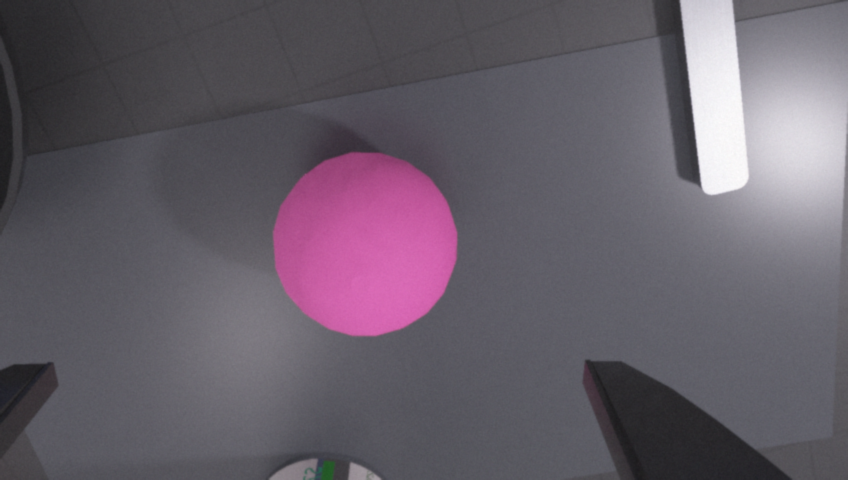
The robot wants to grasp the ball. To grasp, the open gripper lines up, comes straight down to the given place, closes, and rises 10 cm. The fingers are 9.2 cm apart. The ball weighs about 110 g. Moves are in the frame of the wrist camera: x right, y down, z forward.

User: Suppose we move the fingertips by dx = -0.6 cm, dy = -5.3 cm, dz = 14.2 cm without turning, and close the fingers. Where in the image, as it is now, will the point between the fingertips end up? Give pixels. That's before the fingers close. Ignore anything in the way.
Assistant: (359, 159)

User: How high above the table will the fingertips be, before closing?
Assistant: 3.6 cm

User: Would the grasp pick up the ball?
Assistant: No.

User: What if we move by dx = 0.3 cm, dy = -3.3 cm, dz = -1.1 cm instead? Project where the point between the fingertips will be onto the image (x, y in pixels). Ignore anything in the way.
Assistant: (331, 180)

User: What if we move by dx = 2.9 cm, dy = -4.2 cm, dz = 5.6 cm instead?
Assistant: (466, 166)

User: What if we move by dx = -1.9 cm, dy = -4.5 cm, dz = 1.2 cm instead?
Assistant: (234, 128)

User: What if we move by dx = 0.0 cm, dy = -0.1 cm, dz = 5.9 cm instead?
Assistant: (354, 327)

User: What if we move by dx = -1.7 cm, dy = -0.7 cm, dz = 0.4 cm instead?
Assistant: (231, 327)

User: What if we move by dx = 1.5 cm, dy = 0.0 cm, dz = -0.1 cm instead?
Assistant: (407, 373)
